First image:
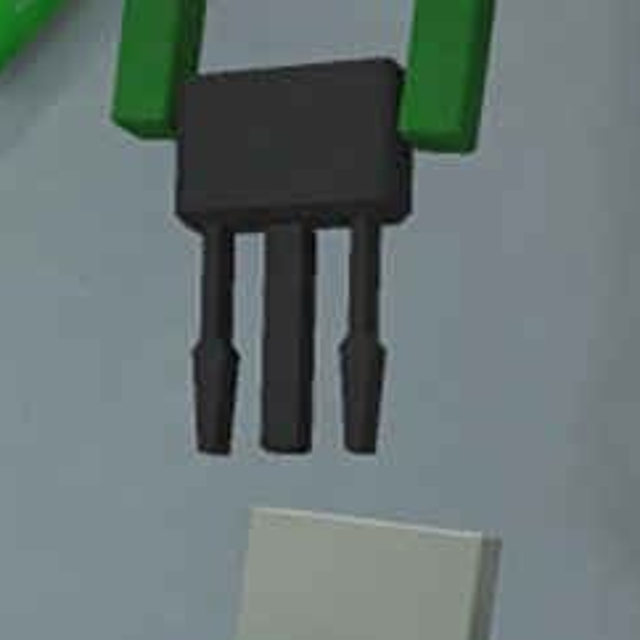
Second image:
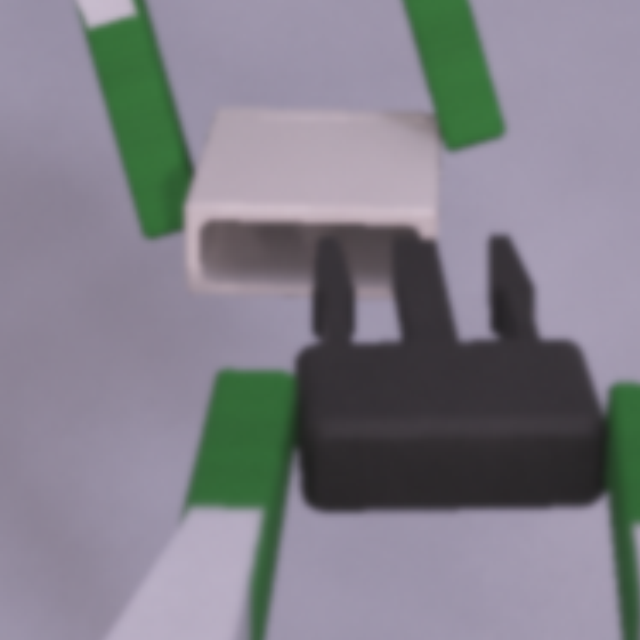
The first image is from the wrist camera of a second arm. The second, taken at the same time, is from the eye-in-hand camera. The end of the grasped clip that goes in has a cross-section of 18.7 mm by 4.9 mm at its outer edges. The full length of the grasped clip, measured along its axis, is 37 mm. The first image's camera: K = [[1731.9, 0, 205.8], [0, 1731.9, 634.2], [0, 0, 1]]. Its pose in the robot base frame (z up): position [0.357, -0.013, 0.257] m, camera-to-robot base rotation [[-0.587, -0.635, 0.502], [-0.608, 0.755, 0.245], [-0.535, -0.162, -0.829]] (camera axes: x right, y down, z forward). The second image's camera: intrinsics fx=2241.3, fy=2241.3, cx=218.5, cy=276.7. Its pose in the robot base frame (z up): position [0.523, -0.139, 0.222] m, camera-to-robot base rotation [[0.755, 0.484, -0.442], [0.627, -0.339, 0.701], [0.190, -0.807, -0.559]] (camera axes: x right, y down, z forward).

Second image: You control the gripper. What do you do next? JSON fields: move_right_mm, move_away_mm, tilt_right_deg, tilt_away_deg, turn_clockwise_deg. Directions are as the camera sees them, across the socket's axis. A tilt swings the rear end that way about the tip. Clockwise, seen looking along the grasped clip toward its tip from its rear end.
{"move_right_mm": -9.2, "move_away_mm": 3.0, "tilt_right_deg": -7, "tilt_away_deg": -1, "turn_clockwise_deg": 0}
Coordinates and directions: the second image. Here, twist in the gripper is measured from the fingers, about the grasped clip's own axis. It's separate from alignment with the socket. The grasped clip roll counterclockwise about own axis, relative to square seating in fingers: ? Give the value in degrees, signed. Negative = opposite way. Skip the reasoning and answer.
-0.1
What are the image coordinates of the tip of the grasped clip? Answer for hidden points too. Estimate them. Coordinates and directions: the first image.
(286, 453)
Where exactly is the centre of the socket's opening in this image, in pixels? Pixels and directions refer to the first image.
(377, 520)
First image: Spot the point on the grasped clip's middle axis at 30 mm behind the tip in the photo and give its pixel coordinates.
(293, 142)
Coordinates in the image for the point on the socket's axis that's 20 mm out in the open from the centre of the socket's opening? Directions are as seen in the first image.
(405, 312)
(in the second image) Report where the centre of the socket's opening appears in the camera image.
(309, 254)
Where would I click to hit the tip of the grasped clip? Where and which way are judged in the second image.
(413, 260)
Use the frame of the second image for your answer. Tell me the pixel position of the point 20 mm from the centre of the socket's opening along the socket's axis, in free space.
(292, 350)
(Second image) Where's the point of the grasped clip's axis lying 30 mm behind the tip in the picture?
(447, 427)
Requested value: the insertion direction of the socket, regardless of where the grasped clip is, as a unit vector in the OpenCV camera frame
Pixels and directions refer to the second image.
[0.11, -0.41, 0.91]
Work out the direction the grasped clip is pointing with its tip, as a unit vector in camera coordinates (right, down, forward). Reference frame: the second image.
[-0.01, -0.43, 0.90]
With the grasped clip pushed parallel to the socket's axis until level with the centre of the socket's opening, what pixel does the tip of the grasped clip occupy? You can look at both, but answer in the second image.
(414, 236)
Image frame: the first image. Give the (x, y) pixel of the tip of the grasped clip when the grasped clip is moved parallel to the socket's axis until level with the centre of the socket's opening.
(279, 508)
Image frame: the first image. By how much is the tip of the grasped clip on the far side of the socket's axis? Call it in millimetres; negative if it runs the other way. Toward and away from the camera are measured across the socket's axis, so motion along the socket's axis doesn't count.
0.9
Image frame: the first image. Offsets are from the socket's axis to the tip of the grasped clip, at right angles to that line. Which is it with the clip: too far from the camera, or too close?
Too far from the camera, 0.9 mm.
